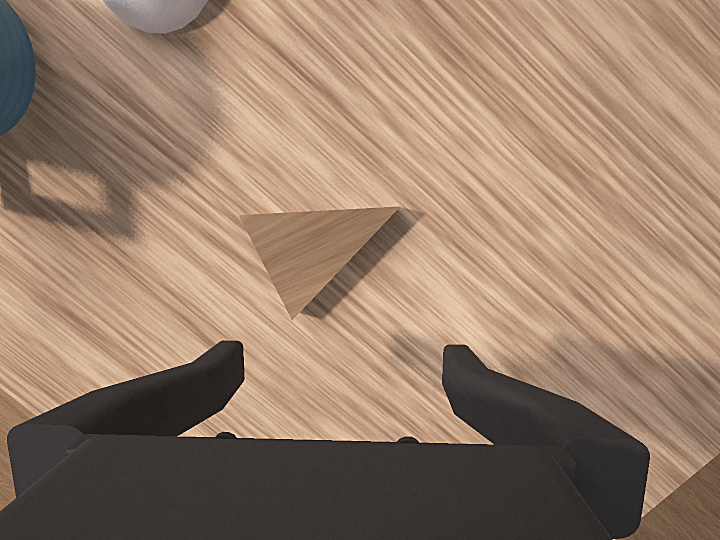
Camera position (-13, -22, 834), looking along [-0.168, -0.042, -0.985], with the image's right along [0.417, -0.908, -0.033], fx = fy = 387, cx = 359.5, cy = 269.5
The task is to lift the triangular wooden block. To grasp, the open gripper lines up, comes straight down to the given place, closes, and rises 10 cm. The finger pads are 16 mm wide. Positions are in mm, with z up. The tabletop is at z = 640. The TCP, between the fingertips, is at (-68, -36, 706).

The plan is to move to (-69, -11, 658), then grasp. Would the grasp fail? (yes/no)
yes

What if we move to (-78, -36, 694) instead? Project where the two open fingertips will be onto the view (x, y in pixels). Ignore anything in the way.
(244, 372) and (425, 375)

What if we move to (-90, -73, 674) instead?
(324, 409) and (482, 412)

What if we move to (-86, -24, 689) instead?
(213, 370) and (386, 373)

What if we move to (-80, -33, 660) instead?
(261, 341) and (409, 343)

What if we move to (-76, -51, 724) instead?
(262, 426) and (486, 432)

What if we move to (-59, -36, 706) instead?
(253, 341) and (454, 344)

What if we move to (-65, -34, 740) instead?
(201, 401) and (466, 407)
